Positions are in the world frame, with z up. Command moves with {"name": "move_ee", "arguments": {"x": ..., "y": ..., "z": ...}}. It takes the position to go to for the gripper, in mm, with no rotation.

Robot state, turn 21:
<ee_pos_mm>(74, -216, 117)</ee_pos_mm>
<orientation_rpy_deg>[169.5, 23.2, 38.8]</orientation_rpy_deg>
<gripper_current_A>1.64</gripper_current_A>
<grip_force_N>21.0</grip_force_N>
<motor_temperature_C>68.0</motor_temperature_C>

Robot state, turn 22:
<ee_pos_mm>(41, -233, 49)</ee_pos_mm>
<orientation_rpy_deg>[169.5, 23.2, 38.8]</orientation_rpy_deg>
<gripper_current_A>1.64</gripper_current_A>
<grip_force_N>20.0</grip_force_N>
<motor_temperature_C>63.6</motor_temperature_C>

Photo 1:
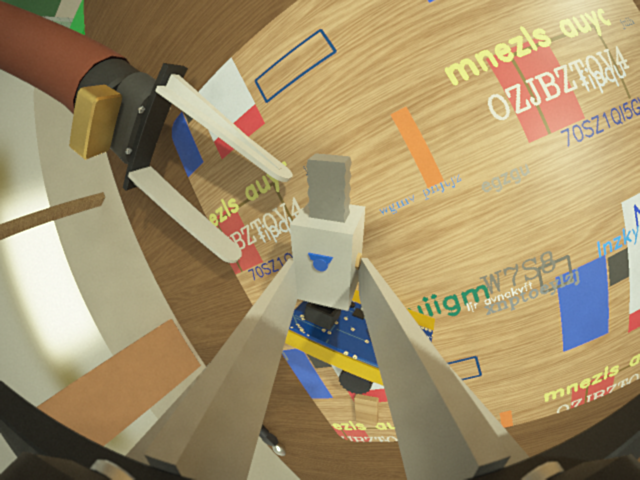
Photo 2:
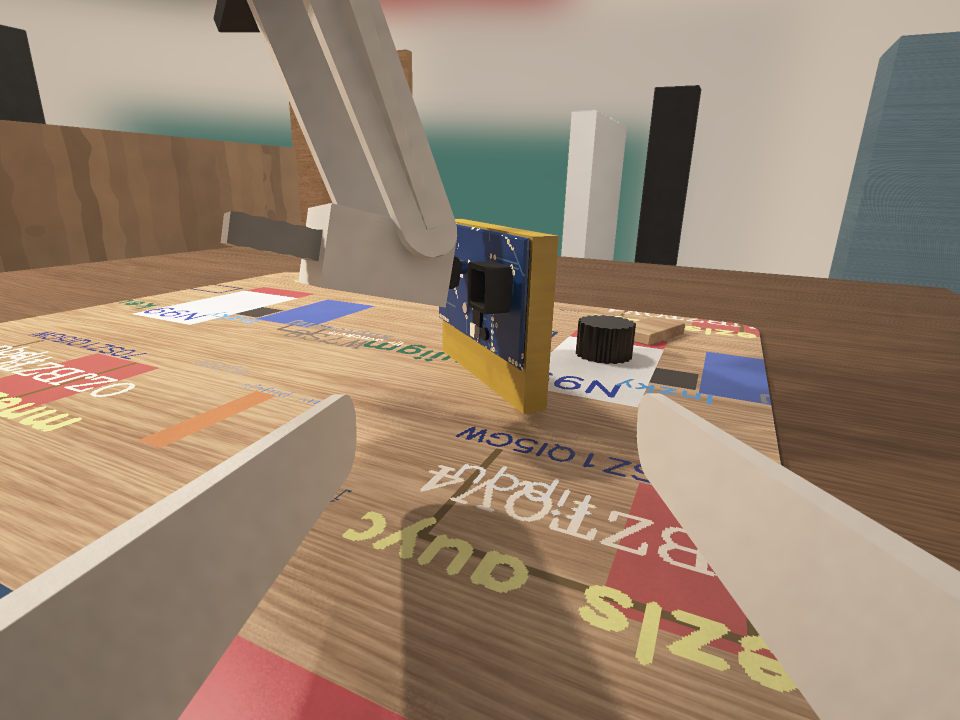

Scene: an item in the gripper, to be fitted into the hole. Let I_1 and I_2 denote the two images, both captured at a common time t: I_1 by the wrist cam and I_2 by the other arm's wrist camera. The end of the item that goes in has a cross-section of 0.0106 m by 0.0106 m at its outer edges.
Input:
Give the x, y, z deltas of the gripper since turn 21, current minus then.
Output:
(-33, -17, -68)
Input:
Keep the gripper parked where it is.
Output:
{"name": "move_ee", "arguments": {"x": 41, "y": -233, "z": 49}}
